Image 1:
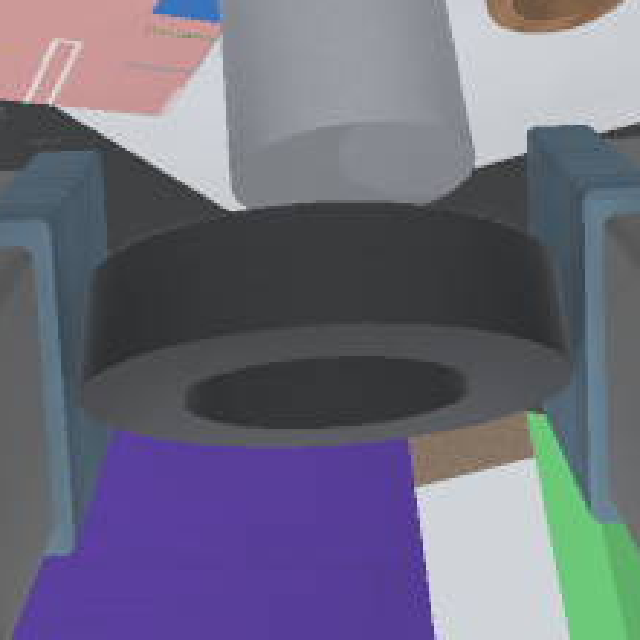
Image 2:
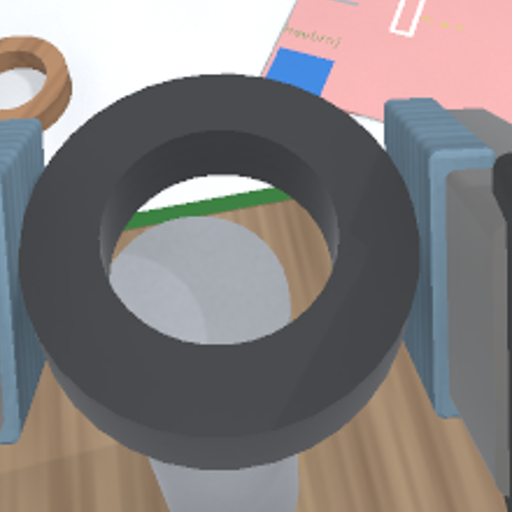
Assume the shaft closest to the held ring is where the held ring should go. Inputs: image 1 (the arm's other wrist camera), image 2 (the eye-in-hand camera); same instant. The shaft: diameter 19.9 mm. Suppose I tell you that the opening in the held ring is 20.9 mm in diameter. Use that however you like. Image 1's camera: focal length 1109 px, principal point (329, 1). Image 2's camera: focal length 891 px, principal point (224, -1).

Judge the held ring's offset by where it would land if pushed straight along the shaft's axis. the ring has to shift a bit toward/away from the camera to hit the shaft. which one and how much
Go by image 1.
away, 1.9 mm

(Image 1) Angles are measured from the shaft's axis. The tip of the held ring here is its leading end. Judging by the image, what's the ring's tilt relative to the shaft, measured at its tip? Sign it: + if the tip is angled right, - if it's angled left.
3°

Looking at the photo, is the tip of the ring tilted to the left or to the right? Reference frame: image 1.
To the right.

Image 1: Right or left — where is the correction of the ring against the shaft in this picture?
Right

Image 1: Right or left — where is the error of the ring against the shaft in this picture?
Left

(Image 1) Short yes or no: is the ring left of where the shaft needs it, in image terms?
Yes
